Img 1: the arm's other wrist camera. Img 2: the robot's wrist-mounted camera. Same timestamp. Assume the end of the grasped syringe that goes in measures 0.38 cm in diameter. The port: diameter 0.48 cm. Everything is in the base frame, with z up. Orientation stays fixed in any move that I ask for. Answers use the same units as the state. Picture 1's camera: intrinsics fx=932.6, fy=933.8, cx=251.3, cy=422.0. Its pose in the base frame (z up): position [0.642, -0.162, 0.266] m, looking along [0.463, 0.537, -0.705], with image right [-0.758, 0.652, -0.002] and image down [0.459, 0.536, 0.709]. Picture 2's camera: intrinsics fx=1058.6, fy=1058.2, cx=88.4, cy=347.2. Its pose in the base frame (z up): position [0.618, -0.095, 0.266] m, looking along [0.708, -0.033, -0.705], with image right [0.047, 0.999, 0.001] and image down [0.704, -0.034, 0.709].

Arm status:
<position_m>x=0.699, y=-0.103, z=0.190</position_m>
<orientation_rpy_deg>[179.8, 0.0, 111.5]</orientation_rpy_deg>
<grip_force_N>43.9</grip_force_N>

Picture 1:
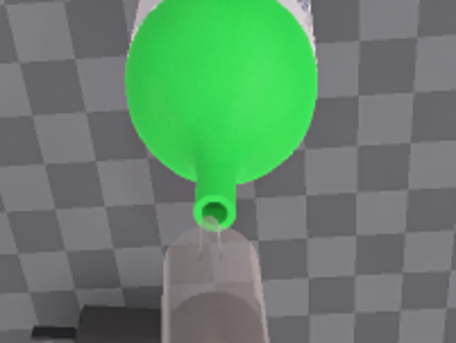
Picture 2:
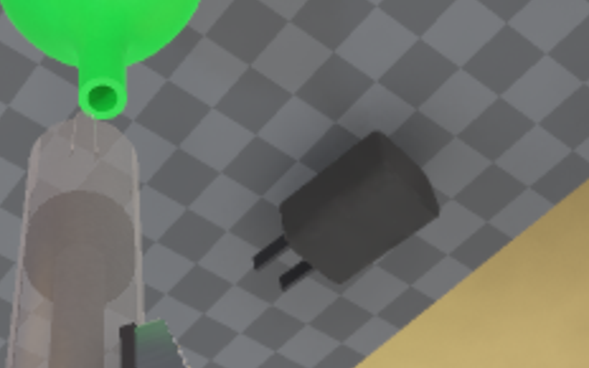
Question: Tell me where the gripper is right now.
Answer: x=0.699, y=-0.103, z=0.190
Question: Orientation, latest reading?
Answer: [179.8, 0.0, 111.5]
